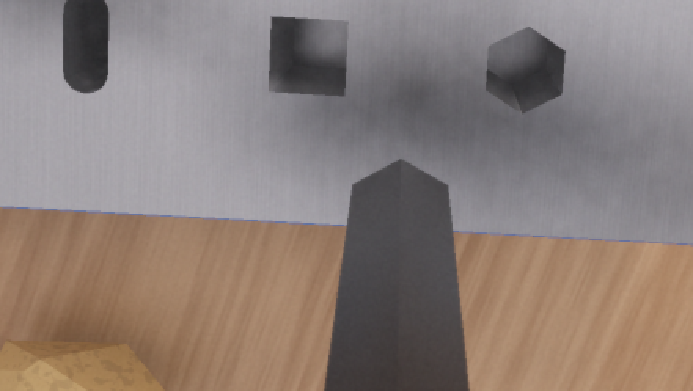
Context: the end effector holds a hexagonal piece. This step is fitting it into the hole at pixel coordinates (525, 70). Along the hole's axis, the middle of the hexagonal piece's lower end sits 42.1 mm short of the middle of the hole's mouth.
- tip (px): (400, 210)
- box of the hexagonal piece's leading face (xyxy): [352, 161, 448, 258]
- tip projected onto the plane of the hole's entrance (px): (410, 138)
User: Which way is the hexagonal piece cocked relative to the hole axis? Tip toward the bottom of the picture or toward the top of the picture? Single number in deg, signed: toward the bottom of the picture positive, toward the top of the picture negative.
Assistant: -5.3
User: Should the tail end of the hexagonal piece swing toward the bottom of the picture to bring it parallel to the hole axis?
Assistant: no
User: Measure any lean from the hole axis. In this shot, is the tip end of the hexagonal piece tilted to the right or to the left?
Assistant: It's tilted to the left.
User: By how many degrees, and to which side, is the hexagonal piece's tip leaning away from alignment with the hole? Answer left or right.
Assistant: 1.8 degrees, left
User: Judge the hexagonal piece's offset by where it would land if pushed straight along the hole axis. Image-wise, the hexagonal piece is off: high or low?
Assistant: Low
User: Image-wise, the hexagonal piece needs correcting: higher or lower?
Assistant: Higher
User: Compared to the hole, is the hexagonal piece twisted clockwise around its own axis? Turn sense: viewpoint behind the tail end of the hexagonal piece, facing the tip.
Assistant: no
